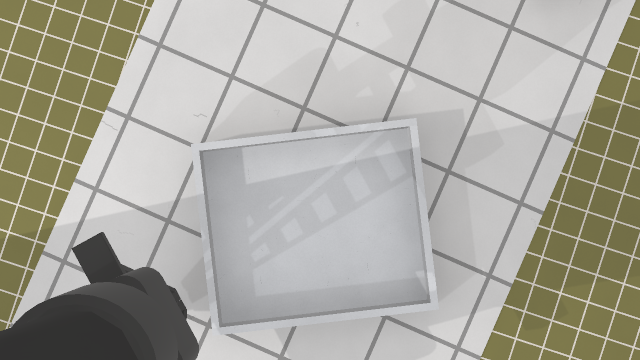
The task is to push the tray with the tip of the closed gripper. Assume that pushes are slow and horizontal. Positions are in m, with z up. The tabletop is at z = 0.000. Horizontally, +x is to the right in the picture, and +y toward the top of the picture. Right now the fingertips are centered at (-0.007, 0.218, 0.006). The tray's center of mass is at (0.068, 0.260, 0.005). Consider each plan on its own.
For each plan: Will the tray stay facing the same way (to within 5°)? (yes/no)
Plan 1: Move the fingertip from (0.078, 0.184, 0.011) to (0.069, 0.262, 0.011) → yes
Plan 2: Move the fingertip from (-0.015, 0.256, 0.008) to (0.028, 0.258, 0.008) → yes
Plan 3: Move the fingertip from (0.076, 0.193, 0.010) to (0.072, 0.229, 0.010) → yes
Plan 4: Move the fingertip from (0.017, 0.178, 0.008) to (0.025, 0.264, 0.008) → no
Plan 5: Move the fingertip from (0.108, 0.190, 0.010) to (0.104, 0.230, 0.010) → no
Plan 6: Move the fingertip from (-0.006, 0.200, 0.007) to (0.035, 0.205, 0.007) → no
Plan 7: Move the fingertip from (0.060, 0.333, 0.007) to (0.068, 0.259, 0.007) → yes
